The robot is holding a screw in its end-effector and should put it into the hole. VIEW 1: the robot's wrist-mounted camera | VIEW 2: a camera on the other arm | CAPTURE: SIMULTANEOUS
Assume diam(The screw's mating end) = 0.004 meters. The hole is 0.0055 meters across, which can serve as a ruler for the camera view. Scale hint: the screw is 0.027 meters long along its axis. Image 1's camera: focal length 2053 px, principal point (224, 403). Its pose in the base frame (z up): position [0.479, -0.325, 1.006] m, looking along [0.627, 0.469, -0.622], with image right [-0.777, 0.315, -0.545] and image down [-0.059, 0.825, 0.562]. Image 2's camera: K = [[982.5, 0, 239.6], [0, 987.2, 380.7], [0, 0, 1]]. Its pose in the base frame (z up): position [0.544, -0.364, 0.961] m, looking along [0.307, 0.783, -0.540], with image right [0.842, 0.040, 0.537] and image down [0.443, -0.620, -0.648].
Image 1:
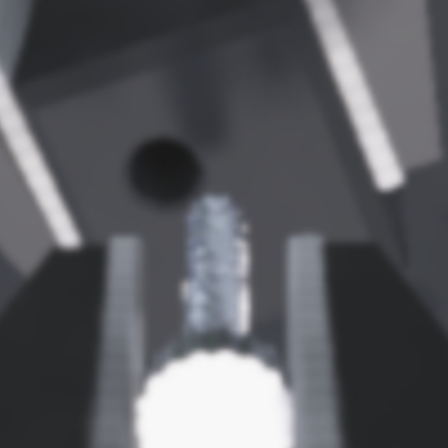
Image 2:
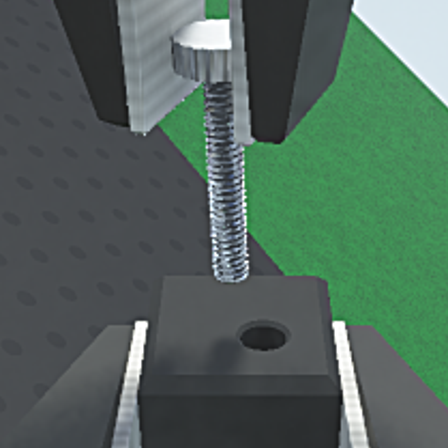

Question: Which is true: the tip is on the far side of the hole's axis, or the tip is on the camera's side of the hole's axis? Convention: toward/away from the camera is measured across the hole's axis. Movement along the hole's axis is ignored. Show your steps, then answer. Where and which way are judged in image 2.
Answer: Image 2: tip at (230, 275), hole at (263, 334)
Image 1: tip at (215, 219), hole at (164, 173)
Let g be the gap along the axis, d the offset away from image 2's camera, and s the offset to the right in image 2
s ≈ -3.9 mm
In image 2 it looks 6.8 mm out along the axis: 0.83 g + 0.55 d + 0.01 s = 6.8
In image 1 it looks 2.7 mm out along the axis: 0.44 g + 0.8 d + 0.41 s = 2.7
Solving: g = 7.4 mm, d = 1.3 mm
Answer: Far side

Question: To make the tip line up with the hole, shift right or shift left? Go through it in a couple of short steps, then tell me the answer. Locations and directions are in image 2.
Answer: Tip at (230, 275), hole at (263, 334)
Gap along the axis ≈ 7.3 mm
Pushed straight in, it lands at (231, 328)
Its miss has a component of 32.3 px left
Scale that way ≈ 8.38 px/mm
Offset = 32.3 / 8.38 = 3.9 mm
Answer: Right

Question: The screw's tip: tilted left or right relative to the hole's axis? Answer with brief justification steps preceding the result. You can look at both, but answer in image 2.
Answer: Tip at (230, 275)
20 mm back along its center line: (222, 106)
If it were straight, that would be at (229, 106)
The difference has a component of 7.2 px left
At about 9.66 px/mm, that's 7.2 / 9.66 = 0.7 mm
Its rear end leans asin(0.7 / 20) = 2° that way, so its tip points right
Answer: Right

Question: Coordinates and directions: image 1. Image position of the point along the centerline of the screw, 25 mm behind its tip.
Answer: (216, 401)

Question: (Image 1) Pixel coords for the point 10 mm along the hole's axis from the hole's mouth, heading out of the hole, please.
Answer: (156, 236)

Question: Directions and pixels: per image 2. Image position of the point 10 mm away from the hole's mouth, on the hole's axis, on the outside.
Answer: (264, 260)

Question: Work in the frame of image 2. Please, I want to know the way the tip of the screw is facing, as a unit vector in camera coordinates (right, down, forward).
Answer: [0.04, 0.81, 0.59]

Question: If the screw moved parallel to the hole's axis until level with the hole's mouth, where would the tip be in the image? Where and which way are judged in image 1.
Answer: (218, 174)
